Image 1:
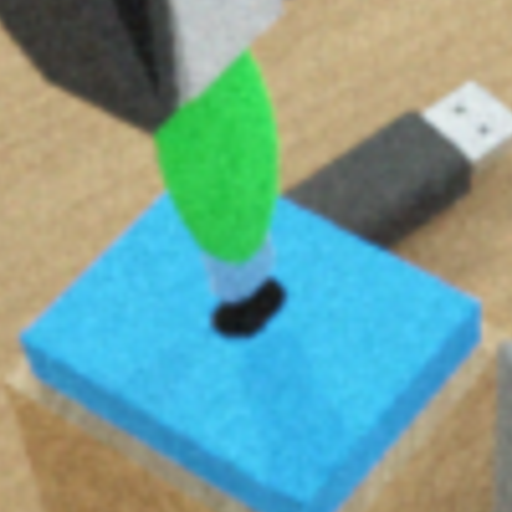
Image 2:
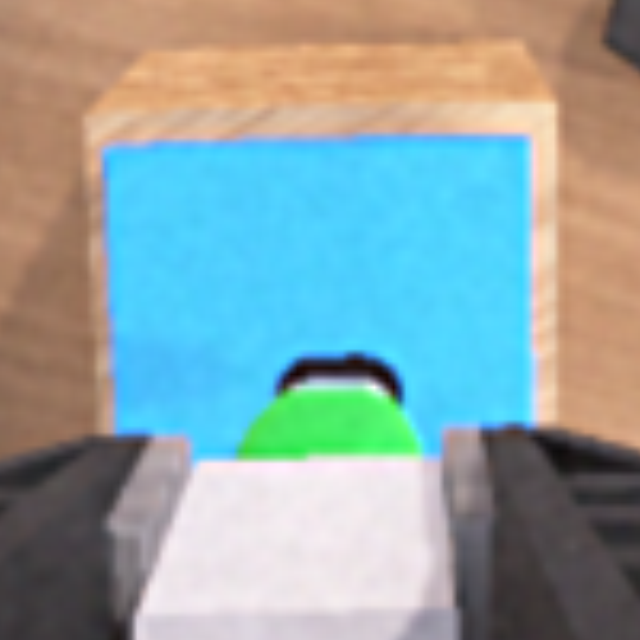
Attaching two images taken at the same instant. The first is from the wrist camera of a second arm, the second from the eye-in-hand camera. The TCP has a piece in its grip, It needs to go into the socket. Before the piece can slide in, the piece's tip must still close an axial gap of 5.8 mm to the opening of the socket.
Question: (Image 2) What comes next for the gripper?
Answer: It's lined up and straight, so slide it straight in.
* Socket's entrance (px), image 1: (248, 307)
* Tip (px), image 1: (242, 274)
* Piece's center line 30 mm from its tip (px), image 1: (202, 69)
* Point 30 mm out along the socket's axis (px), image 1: (211, 113)
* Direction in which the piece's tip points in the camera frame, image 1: [0.09, 0.55, 0.83]
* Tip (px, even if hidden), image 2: (336, 412)
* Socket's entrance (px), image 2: (338, 396)
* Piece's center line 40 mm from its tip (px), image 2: (316, 574)
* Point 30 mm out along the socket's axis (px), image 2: (326, 498)
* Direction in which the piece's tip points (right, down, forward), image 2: [-0.06, -0.30, 0.95]
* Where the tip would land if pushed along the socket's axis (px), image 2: (338, 396)
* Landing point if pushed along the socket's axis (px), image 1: (248, 307)
